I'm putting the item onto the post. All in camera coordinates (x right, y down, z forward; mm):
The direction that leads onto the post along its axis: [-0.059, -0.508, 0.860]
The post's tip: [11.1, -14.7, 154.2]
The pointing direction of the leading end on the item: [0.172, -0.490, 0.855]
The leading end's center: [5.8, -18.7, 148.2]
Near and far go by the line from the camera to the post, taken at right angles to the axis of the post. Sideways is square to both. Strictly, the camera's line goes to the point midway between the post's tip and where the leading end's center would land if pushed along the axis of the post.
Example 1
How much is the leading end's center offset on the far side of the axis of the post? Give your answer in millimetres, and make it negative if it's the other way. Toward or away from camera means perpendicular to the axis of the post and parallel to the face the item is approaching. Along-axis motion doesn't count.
-7.7

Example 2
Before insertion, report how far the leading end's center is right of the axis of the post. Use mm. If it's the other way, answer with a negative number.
-3.6

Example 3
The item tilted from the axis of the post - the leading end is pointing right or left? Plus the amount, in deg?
12.7° right

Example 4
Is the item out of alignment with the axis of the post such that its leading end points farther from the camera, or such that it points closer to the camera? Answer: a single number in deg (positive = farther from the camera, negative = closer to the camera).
4.2
